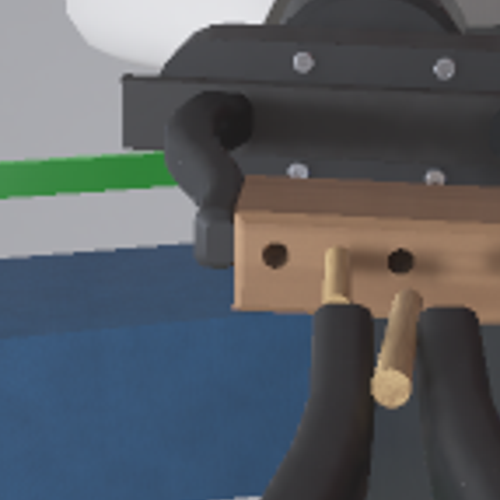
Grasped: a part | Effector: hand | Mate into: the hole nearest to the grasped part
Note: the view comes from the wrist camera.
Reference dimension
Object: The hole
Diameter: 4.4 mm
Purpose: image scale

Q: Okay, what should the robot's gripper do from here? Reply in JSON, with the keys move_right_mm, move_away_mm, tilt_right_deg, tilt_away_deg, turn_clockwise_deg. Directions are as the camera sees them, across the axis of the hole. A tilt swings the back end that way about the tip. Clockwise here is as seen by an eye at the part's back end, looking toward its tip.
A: {"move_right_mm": -0.3, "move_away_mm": 1.3, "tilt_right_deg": 4, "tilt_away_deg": 10, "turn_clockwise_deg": 0}
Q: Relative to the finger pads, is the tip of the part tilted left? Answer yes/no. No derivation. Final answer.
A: No
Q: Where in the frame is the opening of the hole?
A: (401, 262)
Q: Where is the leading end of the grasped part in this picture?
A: (408, 302)
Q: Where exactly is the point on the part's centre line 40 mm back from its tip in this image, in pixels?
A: (392, 382)
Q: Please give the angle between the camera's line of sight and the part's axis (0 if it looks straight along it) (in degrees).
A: 12°
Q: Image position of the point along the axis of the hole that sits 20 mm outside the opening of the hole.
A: (407, 308)
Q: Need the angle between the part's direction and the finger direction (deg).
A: 21°
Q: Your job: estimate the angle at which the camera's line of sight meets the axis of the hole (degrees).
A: 20°
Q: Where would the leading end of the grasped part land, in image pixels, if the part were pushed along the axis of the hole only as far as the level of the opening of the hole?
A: (401, 254)
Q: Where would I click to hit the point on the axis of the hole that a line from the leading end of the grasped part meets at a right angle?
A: (407, 311)
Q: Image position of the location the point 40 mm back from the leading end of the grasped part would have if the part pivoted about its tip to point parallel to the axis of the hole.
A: (427, 438)
